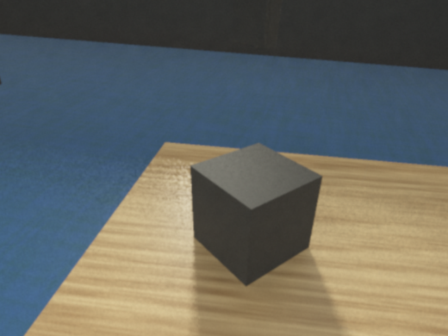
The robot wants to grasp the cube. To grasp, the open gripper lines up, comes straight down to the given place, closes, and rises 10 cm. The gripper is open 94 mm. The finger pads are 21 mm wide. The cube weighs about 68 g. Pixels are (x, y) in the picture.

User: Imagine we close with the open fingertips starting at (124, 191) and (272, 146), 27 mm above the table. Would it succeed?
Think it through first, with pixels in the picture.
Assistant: Way in: clear.
Between the pads: nothing. They close 7 mm to the side of it.
Answer: No.
